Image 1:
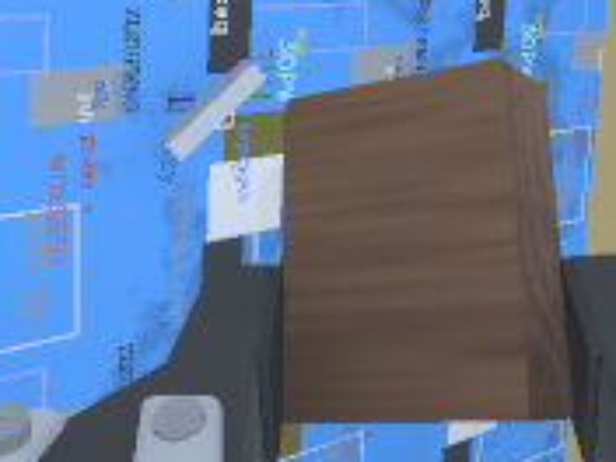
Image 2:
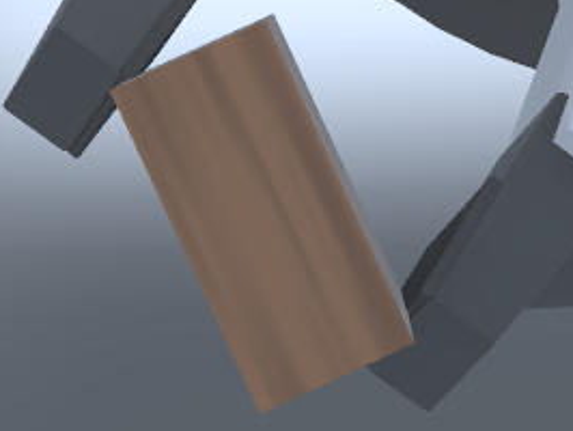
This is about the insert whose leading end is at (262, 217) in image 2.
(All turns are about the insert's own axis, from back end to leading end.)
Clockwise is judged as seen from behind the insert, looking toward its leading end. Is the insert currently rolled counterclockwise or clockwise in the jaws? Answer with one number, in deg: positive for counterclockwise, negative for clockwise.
+29
